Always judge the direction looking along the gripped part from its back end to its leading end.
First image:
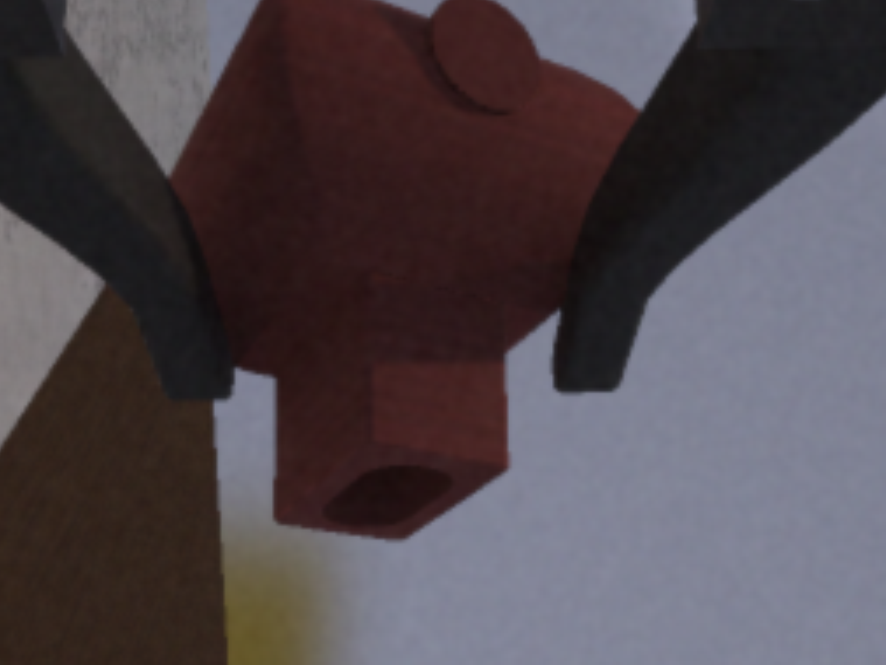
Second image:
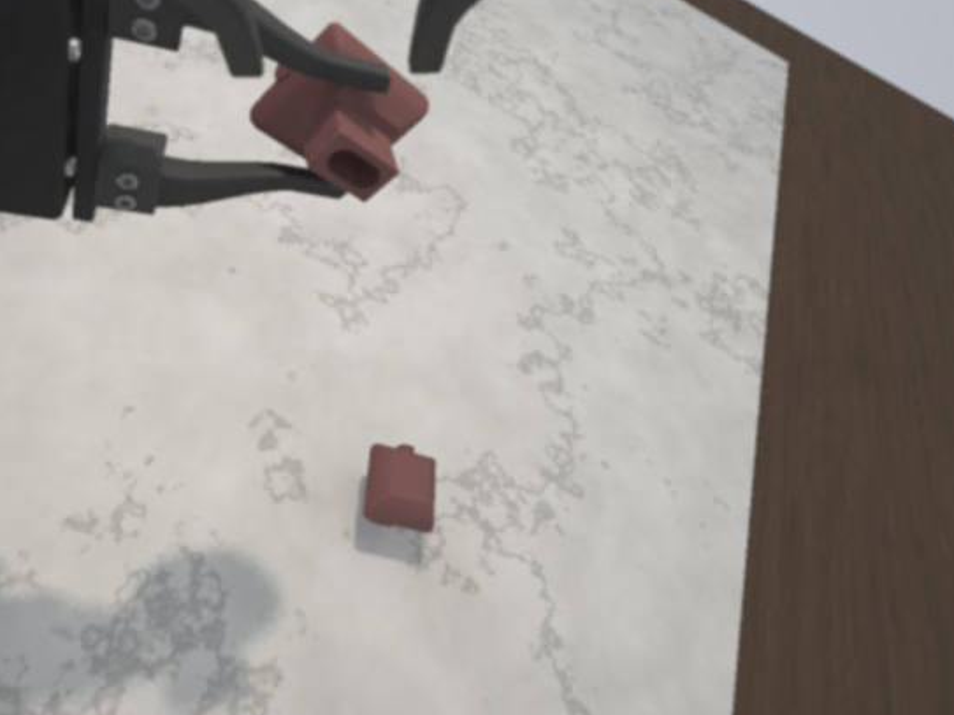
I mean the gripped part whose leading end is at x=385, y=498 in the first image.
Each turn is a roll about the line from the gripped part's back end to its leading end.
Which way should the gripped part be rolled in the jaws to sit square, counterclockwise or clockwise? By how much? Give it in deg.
26° clockwise
